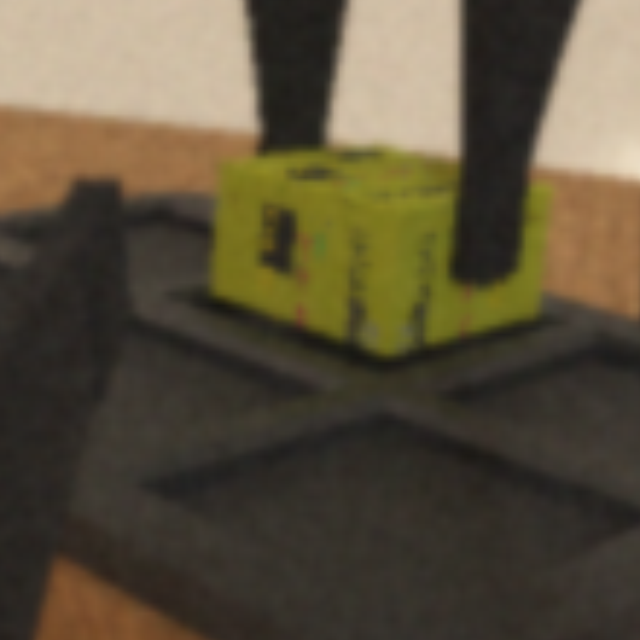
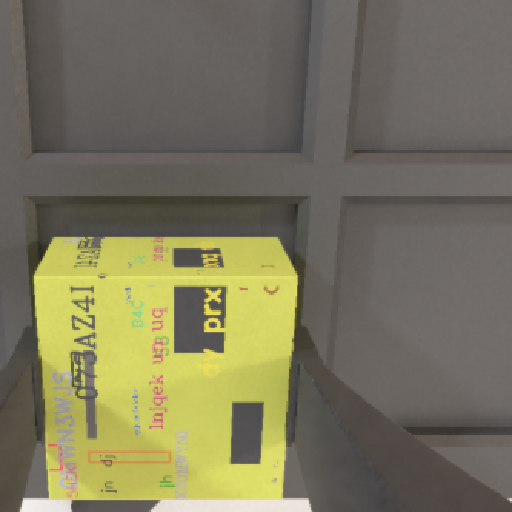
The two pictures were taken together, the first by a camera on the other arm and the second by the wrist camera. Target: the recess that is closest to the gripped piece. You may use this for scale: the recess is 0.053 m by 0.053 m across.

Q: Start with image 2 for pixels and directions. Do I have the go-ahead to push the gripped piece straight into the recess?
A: Yes. It's lined up and straight, so push it straight in.
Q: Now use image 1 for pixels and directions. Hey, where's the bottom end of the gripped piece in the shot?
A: (375, 305)
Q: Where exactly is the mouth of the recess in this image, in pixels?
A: (366, 308)
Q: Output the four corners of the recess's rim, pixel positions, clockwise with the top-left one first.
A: (172, 294), (356, 259), (556, 320), (378, 370)
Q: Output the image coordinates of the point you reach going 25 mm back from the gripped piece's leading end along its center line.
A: (387, 179)
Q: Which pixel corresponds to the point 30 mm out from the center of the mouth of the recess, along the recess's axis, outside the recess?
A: (379, 155)
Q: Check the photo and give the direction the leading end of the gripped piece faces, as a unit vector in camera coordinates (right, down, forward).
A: [-0.09, 0.97, 0.23]
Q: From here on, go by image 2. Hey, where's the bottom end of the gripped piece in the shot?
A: (165, 341)
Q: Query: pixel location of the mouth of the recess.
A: (166, 330)
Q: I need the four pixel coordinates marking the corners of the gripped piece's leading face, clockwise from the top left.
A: (53, 237), (277, 237), (266, 434), (65, 434)
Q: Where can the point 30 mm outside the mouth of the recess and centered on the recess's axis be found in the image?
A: (167, 392)
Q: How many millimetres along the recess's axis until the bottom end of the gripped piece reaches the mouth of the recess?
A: 0.1 mm
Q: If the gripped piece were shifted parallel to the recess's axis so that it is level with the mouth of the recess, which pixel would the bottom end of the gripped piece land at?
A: (165, 340)
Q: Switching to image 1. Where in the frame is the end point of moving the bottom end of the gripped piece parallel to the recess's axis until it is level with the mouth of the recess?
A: (375, 306)
